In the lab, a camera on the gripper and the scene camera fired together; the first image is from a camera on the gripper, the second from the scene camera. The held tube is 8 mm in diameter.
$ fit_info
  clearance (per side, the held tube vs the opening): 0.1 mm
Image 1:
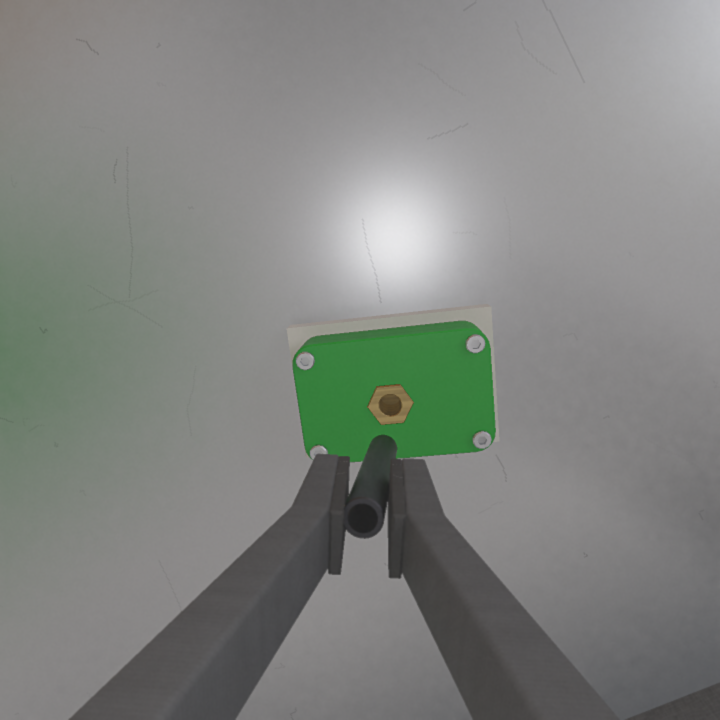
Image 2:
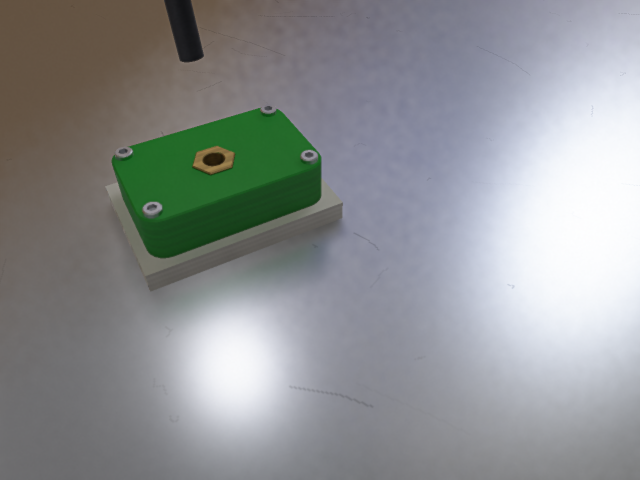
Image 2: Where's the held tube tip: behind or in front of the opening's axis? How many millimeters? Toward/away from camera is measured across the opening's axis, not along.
behind, 0.4 mm

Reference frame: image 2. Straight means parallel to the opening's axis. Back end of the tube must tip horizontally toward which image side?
Right

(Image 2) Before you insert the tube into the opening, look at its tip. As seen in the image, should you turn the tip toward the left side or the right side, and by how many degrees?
The left side, 4.4 degrees

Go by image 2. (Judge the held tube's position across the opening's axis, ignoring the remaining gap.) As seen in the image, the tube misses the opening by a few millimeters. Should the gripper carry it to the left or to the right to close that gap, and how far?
To the right, 1.8 mm

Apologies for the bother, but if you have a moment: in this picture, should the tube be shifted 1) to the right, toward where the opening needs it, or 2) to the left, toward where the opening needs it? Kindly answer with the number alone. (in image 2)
1

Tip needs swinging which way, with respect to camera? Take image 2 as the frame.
Away from the camera.

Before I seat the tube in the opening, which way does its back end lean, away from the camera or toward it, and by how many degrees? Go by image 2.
Away from the camera, by 7.9 degrees.

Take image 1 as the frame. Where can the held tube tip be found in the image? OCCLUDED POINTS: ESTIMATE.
(383, 448)

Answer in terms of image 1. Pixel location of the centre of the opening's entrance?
(390, 405)

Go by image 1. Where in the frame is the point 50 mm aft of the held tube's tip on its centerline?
(363, 515)

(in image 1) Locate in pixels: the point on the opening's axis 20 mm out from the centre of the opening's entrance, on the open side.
(389, 424)

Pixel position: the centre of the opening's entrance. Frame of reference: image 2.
(213, 158)

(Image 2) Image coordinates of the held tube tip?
(191, 57)

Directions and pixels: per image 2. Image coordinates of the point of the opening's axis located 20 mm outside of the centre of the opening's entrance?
(206, 113)

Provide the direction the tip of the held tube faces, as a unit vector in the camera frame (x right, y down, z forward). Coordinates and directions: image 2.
[0.11, 0.78, 0.62]

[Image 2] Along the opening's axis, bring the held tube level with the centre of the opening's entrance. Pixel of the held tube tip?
(208, 158)

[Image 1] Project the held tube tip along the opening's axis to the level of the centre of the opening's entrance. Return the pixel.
(385, 403)

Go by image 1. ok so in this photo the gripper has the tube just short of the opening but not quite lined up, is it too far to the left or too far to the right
too far to the left

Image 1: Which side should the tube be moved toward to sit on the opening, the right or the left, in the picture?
right
